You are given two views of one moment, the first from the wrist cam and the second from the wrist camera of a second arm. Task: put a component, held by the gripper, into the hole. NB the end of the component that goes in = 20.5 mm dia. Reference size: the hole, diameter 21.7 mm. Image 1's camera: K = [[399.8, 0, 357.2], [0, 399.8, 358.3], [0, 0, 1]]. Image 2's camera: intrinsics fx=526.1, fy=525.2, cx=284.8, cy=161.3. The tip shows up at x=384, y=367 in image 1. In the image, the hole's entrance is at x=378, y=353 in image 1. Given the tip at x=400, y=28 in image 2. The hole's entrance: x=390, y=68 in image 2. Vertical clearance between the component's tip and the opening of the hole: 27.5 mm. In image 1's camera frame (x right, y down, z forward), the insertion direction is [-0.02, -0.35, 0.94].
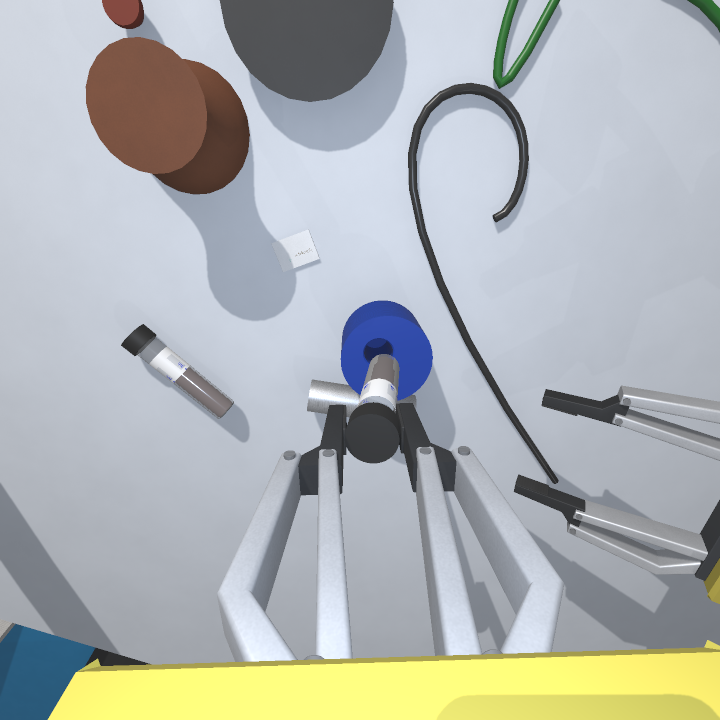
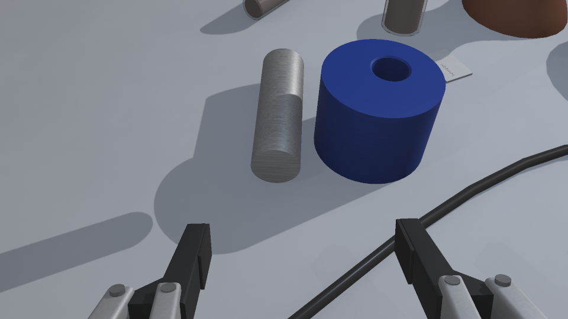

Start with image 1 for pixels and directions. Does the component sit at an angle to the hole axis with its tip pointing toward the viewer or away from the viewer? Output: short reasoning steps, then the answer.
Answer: Tip at x=384, y=367
50 mm back along its center line: x=379, y=396
If it were straight, that would be at x=391, y=400
The difference has a component of 6.2 px toward the viewer
At about 1.6 px/mm, that's 6.2 / 1.6 = 3.9 mm
Its tail end leans asin(3.9 / 50) = 4° that way, so its tip points away from the viewer
Answer: away
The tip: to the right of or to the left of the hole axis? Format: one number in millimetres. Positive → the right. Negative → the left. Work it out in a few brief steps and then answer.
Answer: Tip at x=384, y=367, hole at x=378, y=353
Gap along the axis ≈ 27.5 mm
Pushed straight in, it lands at x=381, y=354
Its miss has a component of 2.3 px to the right
Scale that way ≈ 1.35 px/mm
Offset = 2.3 / 1.35 = 1.7 mm
Answer: +1.7
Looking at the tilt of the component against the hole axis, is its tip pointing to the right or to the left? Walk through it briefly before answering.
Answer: Tip at x=384, y=367
50 mm back along its center line: x=379, y=396
If it were straight, that would be at x=391, y=400
The difference has a component of 11.0 px to the left
At about 1.78 px/mm, that's 11.0 / 1.78 = 6.2 mm
Its tail end leans asin(6.2 / 50) = 7° that way, so its tip points to the right
Answer: right
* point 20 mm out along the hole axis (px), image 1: x=380, y=362
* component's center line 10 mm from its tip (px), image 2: x=404, y=10
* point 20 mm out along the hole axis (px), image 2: x=397, y=38
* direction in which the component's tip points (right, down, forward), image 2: [-0.07, 0.76, 0.64]
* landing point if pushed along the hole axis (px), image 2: x=390, y=70
